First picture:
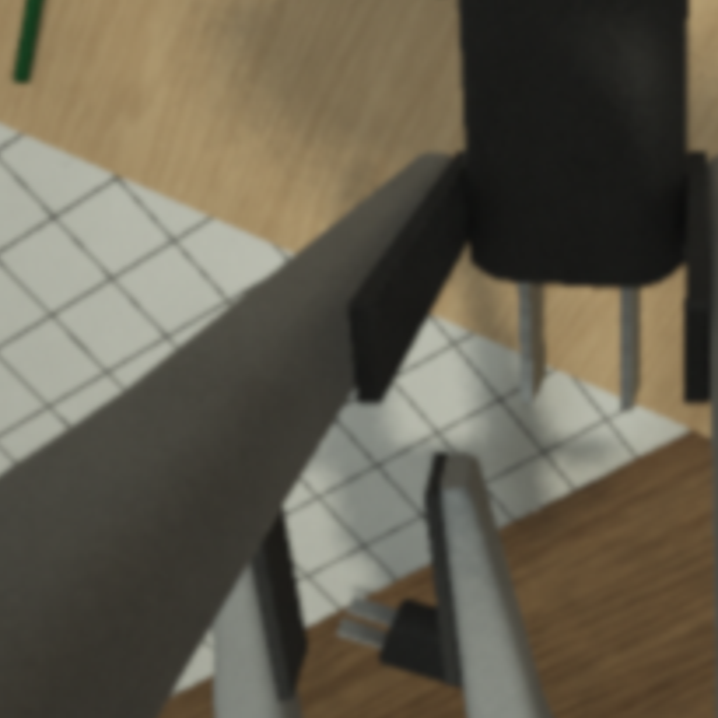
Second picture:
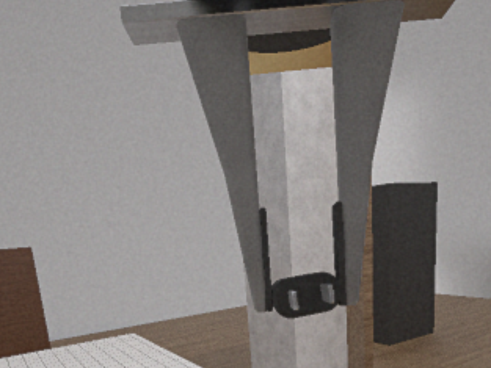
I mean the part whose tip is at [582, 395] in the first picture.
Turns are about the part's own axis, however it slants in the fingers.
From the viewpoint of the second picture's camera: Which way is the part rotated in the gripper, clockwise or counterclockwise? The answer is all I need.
Counterclockwise
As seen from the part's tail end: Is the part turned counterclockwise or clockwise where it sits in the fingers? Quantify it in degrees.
Clockwise, 7 degrees
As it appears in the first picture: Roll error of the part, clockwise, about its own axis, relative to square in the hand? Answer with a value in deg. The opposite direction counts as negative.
7
